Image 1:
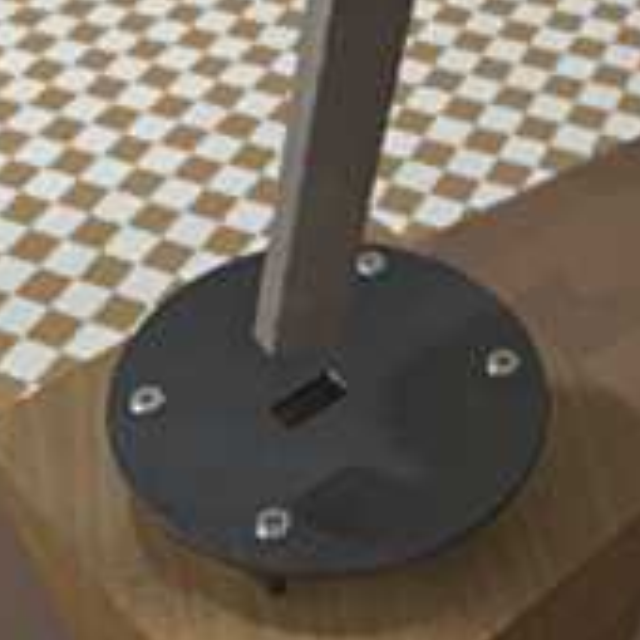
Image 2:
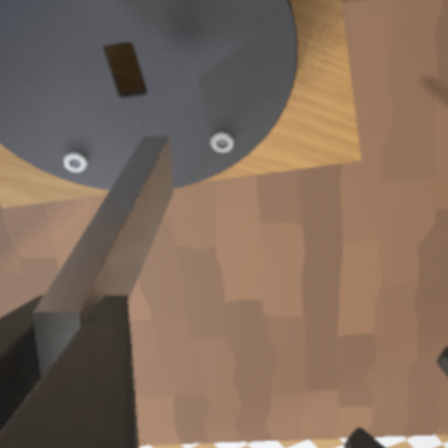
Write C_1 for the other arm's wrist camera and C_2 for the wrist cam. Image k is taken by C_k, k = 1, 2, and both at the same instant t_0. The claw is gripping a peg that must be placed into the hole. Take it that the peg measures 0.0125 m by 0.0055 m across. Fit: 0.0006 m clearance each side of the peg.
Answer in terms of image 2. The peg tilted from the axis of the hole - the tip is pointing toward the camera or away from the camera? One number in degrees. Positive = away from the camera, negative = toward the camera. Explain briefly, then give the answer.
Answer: If it were straight, the peg would be seen about 37° from end-on
It's seen about 23° from end-on
Its back end leans 37 - 23 = 14° toward the camera, so its tip points away from the camera
Final answer: +14
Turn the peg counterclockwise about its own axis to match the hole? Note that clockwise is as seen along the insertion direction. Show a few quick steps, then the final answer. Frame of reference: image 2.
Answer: Across its tip, its midline runs from (144, 165) to (172, 165)
Matched to the hole, that would run from (144, 167) to (171, 163)
So it's rolled about 8° clockwise
Final answer: yes
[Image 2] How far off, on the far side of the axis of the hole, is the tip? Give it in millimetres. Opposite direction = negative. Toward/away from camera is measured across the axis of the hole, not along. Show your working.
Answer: Image 2: tip at (158, 165), hole at (125, 70)
Image 1: tip at (297, 336), hole at (309, 399)
Let g be the gap along the axis, d the offset away from image 2's camera, and s the offset to the right in image 2
s ≈ 11.4 mm
In image 2 it looks 16.0 mm out along the axis: 0.52 g + 0.85 d - 0.05 s = 16.0
In image 1 it looks 9.5 mm out along the axis: 0.66 g - 0.11 d - 0.74 s = 9.5
Solving: g = 27.6 mm, d = 2.6 mm
Final answer: +2.6
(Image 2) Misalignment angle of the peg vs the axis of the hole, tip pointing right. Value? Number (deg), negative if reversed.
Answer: +7
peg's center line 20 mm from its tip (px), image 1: (320, 218)
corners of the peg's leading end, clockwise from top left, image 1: (252, 334), (323, 319), (342, 339), (271, 355)
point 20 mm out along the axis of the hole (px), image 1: (302, 318)
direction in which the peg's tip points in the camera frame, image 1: [-0.20, 0.71, 0.68]
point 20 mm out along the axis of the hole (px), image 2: (110, 119)
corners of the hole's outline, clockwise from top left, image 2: (102, 46), (131, 41), (148, 94), (119, 98)
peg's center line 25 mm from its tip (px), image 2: (131, 217)
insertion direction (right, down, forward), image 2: [-0.03, -0.58, 0.82]
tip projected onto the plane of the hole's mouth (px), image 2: (173, 93)
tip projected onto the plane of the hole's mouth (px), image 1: (309, 451)
